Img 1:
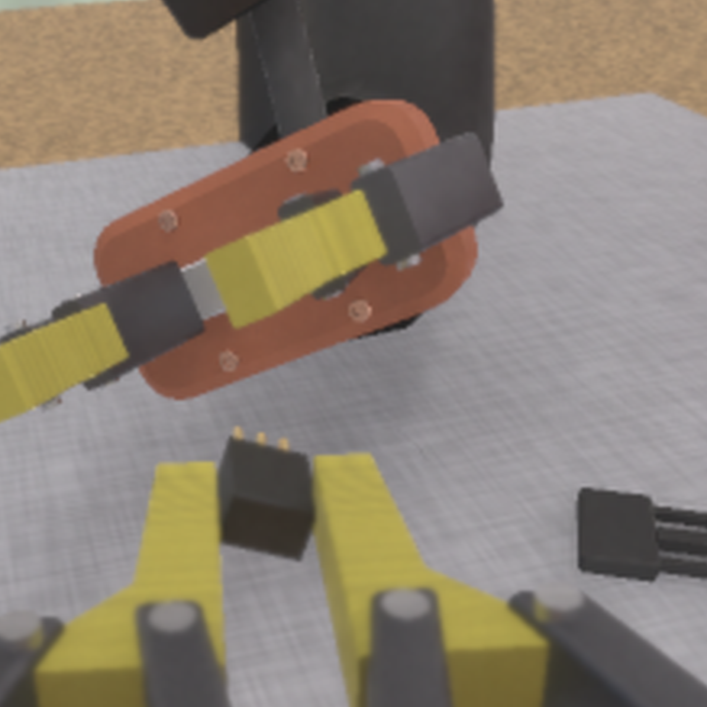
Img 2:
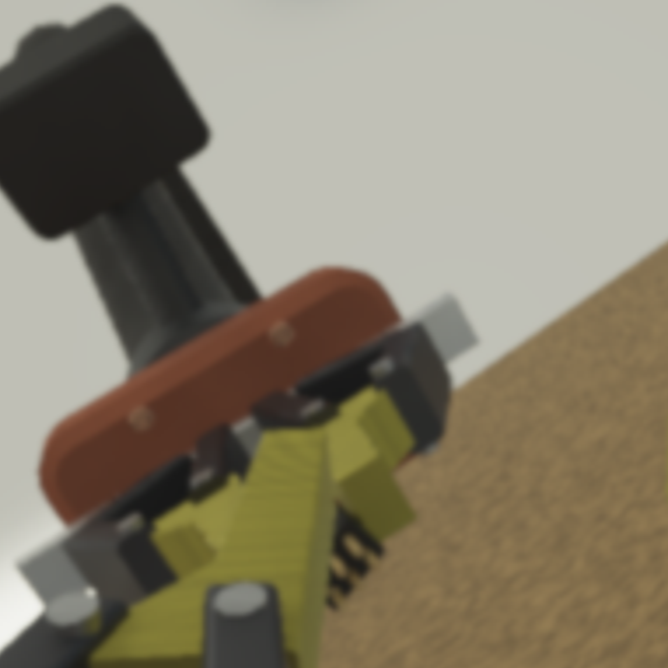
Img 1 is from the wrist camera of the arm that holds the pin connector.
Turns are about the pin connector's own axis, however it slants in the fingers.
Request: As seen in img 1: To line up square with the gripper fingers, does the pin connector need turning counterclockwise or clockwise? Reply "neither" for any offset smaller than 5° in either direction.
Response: counterclockwise

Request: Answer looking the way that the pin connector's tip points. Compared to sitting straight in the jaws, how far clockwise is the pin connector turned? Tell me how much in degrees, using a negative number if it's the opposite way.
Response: 18
